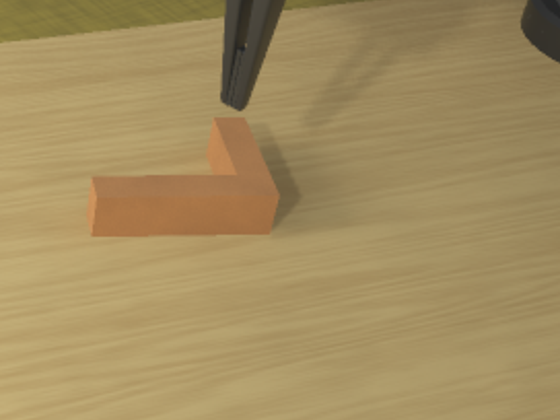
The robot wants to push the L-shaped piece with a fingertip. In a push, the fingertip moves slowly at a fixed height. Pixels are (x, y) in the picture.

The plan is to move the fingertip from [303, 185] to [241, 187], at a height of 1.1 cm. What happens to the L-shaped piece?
It slides along with almost no turn.

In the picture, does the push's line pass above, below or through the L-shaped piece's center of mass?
Through it

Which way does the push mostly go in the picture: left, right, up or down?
left
